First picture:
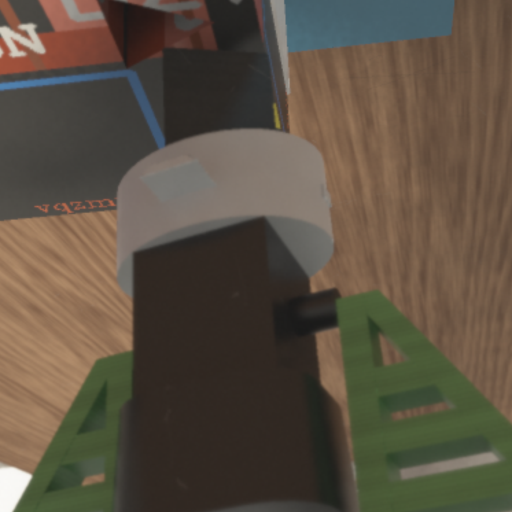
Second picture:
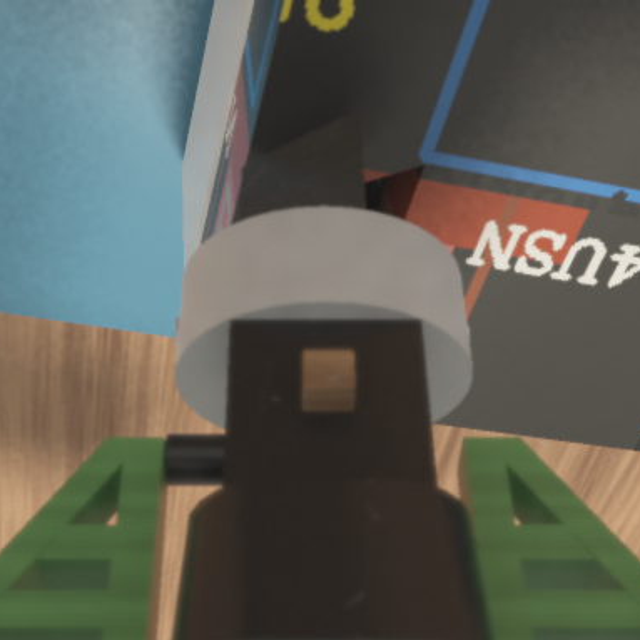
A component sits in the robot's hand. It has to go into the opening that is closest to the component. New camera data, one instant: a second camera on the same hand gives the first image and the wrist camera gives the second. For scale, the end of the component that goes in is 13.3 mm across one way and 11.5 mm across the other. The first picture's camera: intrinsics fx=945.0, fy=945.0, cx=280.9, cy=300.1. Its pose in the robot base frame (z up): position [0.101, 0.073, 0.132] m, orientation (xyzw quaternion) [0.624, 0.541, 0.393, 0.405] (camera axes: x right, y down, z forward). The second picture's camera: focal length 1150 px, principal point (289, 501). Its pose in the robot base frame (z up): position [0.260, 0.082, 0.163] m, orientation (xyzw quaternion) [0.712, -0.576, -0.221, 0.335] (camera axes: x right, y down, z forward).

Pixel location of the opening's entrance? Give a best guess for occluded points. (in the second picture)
(365, 218)

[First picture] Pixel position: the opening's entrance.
(145, 30)

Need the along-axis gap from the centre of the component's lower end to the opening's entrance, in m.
0.0022

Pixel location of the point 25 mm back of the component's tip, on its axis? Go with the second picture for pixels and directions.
(322, 343)

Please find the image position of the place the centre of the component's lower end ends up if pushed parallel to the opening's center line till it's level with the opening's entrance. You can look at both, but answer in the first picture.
(212, 55)

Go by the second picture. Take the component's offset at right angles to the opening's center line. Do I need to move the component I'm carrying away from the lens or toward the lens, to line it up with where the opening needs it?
I need to move it away from the lens.

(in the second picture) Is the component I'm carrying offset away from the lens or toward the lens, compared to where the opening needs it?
It's offset toward the lens.

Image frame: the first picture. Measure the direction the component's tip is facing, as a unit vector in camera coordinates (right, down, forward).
[-0.08, -0.87, 0.48]

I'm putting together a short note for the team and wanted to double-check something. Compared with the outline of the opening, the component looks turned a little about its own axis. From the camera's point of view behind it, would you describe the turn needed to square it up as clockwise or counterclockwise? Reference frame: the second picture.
Clockwise

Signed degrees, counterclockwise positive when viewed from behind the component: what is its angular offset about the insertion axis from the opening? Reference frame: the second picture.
+14

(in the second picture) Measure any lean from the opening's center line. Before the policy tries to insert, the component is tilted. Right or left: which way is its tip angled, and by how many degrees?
Right, 5 degrees

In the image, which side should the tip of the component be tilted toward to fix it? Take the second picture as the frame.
Left

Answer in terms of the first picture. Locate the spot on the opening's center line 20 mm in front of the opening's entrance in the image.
(145, 173)

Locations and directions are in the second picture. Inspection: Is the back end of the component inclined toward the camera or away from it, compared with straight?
The back end is inclined 6° away from the camera.

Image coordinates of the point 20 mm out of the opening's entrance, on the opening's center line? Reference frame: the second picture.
(389, 336)

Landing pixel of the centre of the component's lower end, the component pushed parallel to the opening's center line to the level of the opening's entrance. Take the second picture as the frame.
(316, 152)

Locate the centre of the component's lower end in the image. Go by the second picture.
(318, 163)

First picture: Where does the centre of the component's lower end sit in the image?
(212, 70)

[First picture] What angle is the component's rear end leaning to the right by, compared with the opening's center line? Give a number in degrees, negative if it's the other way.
1
